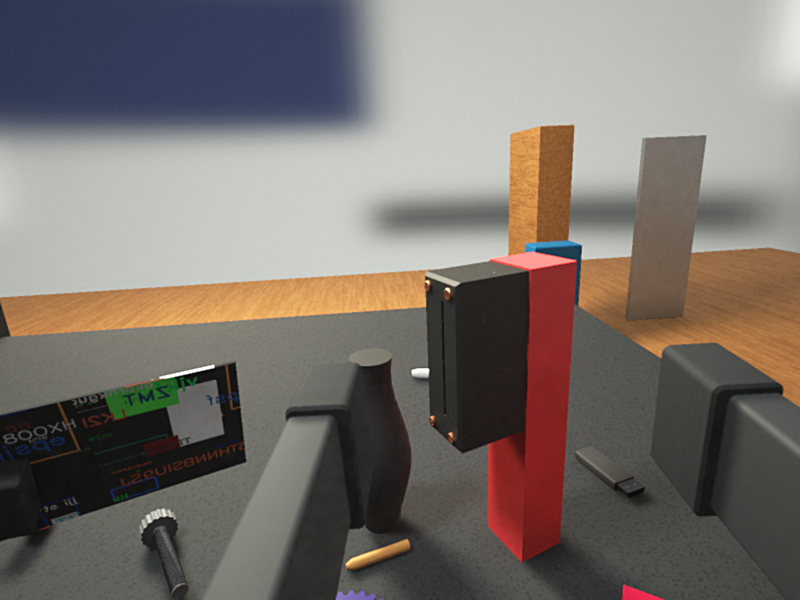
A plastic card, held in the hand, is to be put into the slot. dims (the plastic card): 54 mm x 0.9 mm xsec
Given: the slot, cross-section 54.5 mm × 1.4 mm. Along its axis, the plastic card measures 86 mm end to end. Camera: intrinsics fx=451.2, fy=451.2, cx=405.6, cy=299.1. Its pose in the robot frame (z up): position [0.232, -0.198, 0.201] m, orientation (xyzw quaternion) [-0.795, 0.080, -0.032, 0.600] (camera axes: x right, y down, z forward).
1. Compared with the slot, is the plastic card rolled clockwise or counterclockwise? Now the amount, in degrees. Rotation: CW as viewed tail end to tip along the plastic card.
22 deg clockwise

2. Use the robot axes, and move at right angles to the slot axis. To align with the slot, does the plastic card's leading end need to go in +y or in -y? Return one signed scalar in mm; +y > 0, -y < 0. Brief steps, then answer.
Move down in the image ≈ -1.0 mm, along [0.14, -0.44, -0.89]
Move away from the camera ≈ -1.0 mm, along [-0.27, 0.85, -0.46]
y: -1.0 × -0.44 + -1.0 × 0.85 = -0.4 mm
Answer: -0.4

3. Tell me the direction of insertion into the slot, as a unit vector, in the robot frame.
[0.95, 0.30, 0.00]

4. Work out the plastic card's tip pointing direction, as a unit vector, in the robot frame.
[0.94, 0.33, 0.00]

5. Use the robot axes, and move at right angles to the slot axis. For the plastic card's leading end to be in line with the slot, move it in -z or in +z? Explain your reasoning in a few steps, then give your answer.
Move down in the image ≈ -1.0 mm, along [0.14, -0.44, -0.89]
Move away from the camera ≈ -1.0 mm, along [-0.27, 0.85, -0.46]
z: -1.0 × -0.89 + -1.0 × -0.46 = 1.4 mm
Answer: +z

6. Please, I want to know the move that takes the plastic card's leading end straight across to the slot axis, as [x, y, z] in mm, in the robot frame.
[0.1, -0.4, 1.3]

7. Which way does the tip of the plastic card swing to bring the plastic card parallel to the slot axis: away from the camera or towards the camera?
Towards
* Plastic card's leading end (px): [241, 416]
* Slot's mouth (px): [443, 360]
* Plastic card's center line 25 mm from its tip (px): [164, 437]
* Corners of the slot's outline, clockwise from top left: [441, 303], [442, 303], [445, 414], [443, 412]
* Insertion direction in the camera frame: [0.89, -0.17, 0.43]
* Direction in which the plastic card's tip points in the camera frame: [0.87, -0.17, 0.45]
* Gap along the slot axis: 85.6 mm
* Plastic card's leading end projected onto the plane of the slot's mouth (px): [443, 362]
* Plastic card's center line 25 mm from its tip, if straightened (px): [164, 436]
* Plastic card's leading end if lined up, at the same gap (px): [241, 413]
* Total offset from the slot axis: 1.4 mm
